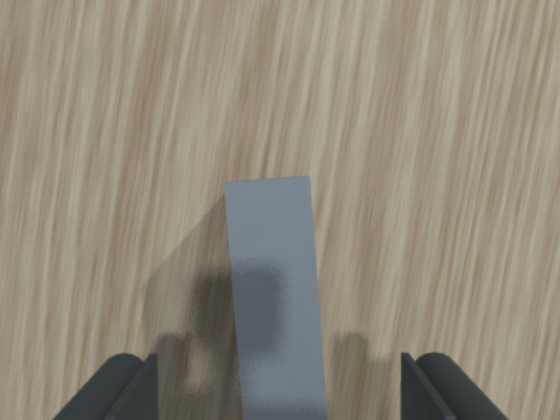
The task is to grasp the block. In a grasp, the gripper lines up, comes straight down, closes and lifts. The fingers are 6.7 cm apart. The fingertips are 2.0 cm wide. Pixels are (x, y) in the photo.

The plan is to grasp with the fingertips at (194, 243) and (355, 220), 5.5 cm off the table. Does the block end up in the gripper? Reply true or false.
false
